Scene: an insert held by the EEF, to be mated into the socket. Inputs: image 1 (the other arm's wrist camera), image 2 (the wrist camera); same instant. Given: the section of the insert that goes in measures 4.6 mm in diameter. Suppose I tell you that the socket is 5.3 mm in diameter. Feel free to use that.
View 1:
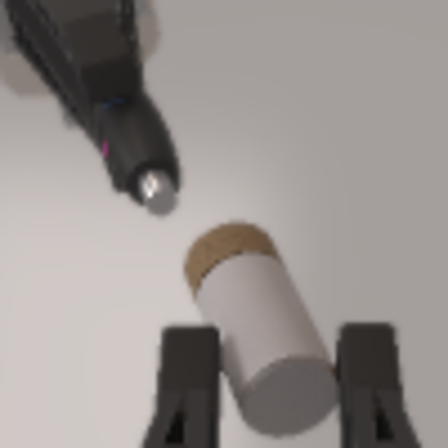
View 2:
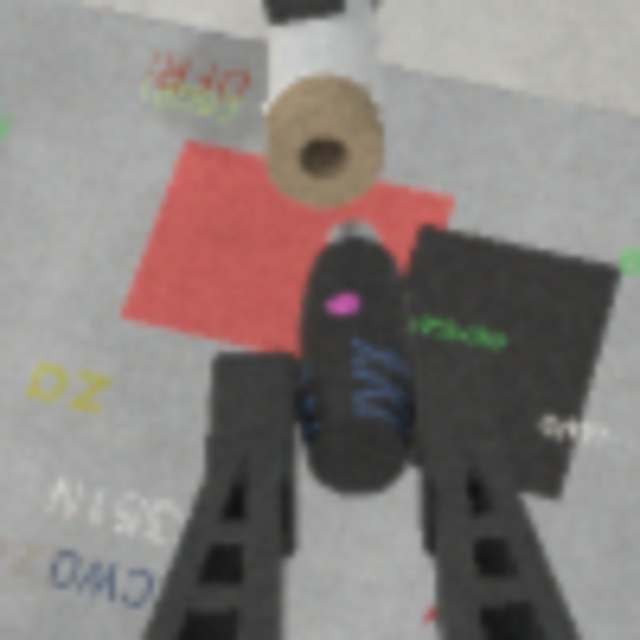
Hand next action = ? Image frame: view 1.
Move the insert 5.2 mm to the right and 2.3 mm nearer to the camera. Then push it straight in.
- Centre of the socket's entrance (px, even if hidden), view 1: (230, 262)
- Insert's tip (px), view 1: (162, 203)
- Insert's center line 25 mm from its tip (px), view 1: (127, 116)
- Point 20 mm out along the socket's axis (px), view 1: (193, 180)
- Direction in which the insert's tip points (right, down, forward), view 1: [0.30, 0.61, -0.73]
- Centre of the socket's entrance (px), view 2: (324, 158)
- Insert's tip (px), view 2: (354, 239)
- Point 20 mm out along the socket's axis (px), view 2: (323, 275)
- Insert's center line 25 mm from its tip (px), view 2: (356, 417)
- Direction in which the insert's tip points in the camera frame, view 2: [-0.05, -0.61, 0.79]
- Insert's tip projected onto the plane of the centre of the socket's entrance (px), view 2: (352, 116)
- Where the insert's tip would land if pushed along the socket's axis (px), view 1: (198, 291)
